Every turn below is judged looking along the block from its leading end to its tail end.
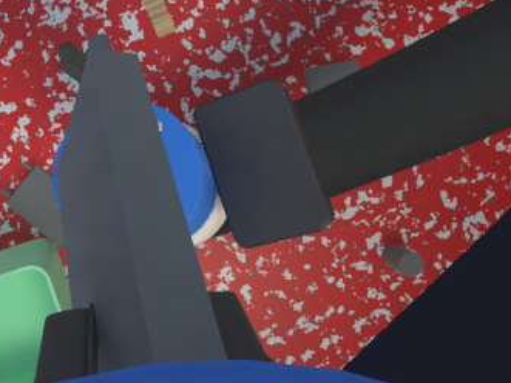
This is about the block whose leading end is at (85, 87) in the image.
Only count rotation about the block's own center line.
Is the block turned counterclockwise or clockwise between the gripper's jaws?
Counterclockwise

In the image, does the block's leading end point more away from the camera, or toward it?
Away
